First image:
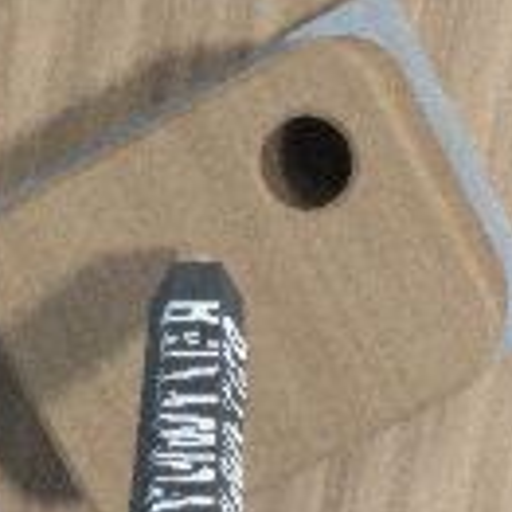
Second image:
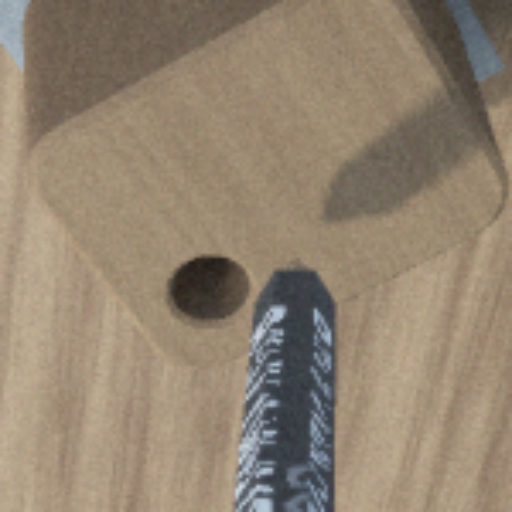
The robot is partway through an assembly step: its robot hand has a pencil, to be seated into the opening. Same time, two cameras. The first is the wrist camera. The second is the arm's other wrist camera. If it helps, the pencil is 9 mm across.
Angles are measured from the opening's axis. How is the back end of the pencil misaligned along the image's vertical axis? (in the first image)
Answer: Tilted down
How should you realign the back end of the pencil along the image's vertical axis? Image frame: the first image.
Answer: Tilt it up
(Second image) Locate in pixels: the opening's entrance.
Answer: x=211, y=292
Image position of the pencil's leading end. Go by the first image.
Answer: x=200, y=253
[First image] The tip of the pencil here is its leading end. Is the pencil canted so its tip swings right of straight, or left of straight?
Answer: Left
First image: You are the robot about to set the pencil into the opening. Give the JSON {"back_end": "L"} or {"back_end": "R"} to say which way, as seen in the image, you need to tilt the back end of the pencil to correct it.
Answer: {"back_end": "L"}
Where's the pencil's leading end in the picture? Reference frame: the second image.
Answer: x=297, y=262
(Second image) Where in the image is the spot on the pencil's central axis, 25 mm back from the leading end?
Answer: x=293, y=344
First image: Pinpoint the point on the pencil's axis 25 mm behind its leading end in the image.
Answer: x=194, y=346
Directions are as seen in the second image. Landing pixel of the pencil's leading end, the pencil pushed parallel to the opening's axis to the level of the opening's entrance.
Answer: x=290, y=226
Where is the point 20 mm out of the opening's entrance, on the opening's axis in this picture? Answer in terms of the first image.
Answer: x=283, y=176
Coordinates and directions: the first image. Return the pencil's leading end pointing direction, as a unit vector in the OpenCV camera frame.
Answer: [0.00, -0.47, 0.88]
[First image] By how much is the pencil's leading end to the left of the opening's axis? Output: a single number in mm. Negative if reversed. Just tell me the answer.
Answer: 9.8
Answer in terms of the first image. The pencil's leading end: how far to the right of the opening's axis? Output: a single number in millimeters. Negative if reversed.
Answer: -9.8
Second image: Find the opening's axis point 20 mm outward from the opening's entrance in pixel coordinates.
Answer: x=224, y=392
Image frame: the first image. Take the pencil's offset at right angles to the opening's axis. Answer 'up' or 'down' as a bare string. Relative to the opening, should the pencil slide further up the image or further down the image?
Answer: up
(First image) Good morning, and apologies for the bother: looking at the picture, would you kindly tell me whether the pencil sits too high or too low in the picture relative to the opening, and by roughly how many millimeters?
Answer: Too low, by 8.6 mm
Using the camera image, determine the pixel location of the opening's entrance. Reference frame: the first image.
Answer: x=305, y=163
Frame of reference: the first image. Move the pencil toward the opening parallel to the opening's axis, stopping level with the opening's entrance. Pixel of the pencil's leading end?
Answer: x=210, y=246
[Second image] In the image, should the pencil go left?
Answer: Yes
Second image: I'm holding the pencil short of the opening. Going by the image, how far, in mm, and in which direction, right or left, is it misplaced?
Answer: 10.6 mm, right
